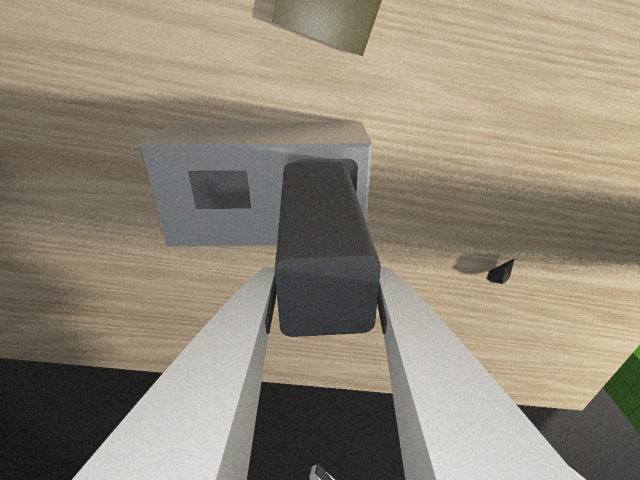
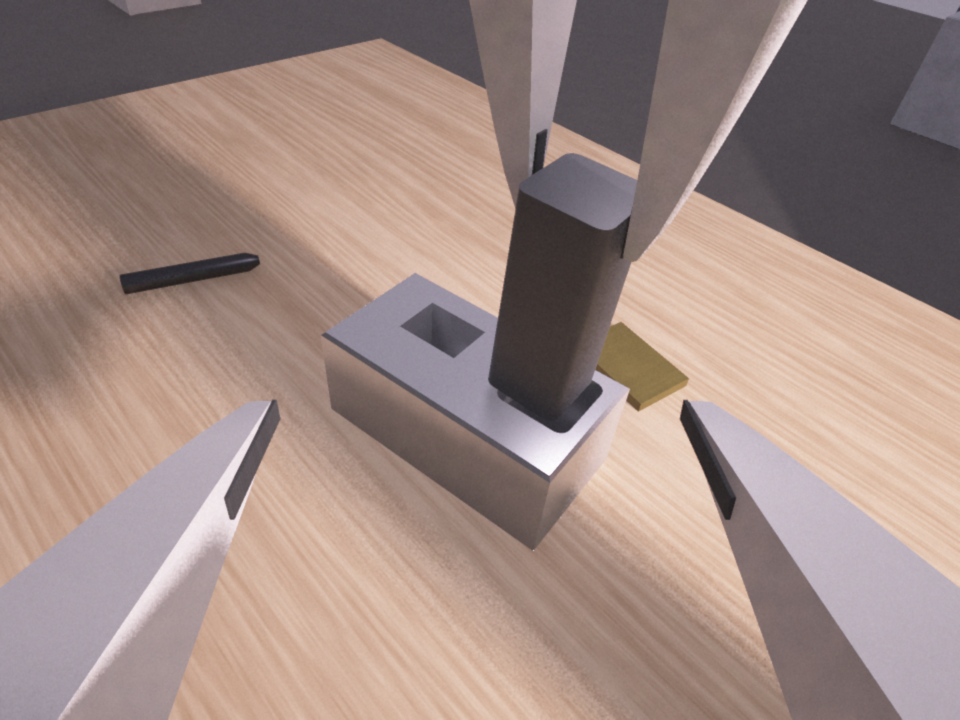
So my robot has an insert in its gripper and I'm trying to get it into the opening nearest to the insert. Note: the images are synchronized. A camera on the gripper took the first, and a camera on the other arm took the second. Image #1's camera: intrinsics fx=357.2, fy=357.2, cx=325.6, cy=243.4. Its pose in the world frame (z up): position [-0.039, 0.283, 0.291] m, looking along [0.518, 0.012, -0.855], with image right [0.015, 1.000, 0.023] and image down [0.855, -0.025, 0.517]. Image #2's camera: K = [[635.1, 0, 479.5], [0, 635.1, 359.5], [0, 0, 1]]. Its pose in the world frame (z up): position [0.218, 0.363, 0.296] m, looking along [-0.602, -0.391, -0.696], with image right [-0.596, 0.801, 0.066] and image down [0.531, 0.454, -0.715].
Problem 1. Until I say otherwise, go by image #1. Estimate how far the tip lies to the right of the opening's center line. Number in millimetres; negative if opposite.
-6
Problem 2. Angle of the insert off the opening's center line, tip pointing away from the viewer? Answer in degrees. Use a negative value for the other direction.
-1
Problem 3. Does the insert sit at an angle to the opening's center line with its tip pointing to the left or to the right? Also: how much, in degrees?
Left, 3°
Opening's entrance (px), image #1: [325, 189]
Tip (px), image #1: [315, 192]
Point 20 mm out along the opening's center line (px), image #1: [326, 203]
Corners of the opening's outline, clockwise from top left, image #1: [293, 159], [358, 158], [355, 216], [295, 217]
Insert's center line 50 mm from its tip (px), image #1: [320, 236]
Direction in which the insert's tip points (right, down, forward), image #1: [-0.07, -0.52, 0.85]
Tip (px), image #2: [540, 378]
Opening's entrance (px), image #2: [550, 391]
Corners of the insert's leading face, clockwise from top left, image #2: [483, 380], [530, 338], [595, 377], [552, 424]
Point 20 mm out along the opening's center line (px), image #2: [557, 358]
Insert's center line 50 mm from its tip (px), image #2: [562, 290]
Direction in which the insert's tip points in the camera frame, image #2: [-0.10, 0.69, 0.72]
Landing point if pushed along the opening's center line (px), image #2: [539, 385]
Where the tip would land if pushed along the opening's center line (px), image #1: [315, 189]
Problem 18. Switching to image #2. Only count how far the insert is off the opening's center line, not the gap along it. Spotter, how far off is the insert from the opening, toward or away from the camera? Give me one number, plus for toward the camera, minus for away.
-2 mm
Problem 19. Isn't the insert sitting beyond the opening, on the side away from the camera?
Yes
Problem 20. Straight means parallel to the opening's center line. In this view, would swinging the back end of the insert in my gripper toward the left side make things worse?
No
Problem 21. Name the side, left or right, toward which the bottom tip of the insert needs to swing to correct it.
right
